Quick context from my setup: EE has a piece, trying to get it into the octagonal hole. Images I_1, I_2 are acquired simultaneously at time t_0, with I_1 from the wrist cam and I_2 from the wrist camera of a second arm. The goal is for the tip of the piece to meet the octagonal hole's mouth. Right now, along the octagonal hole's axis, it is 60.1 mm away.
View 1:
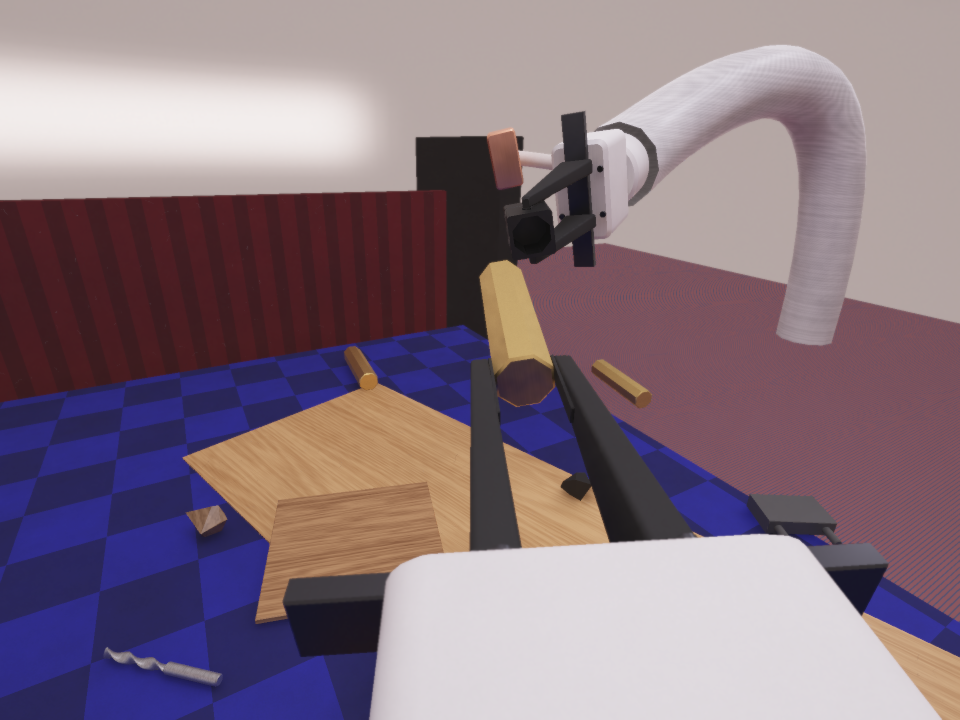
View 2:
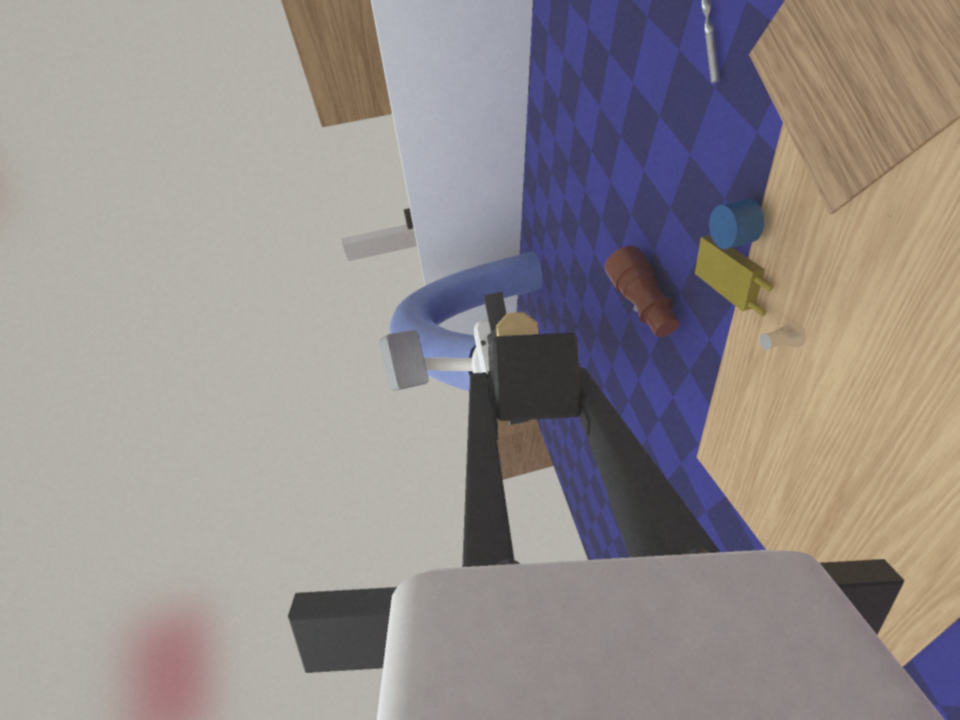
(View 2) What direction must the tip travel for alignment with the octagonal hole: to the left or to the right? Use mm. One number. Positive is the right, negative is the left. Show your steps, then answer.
Tip at [517, 332], octagonal hole at [524, 377]
Gap along the axis ≈ 60.1 mm
Pushed straight in, it lands at [532, 318]
Its miss has a component of 8.5 px to the right
Scale that way ≈ 2.52 px/mm
Offset = 8.5 / 2.52 = 3.4 mm
So: -3.4
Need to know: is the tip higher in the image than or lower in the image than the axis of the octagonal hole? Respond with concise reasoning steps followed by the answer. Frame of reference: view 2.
Tip at [517, 332], octagonal hole at [524, 377]
Gap along the axis ≈ 60.1 mm
Pushed straight in, it lands at [532, 318]
Its miss has a component of 58.8 px toward the top of the picture
Scale that way ≈ 2.52 px/mm
Offset = 58.8 / 2.52 = 23.3 mm
So: Higher
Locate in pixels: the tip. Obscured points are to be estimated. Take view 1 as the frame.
[501, 280]
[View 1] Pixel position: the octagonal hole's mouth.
[531, 235]
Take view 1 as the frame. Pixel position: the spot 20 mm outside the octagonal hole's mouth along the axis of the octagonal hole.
[535, 243]
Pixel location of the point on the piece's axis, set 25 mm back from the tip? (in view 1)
[505, 300]
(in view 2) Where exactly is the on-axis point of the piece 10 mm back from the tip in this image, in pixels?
[516, 334]
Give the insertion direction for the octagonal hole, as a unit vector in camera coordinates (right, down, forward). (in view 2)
[0.02, -0.04, -1.00]
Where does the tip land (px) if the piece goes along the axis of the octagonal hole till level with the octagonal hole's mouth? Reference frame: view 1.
[495, 249]
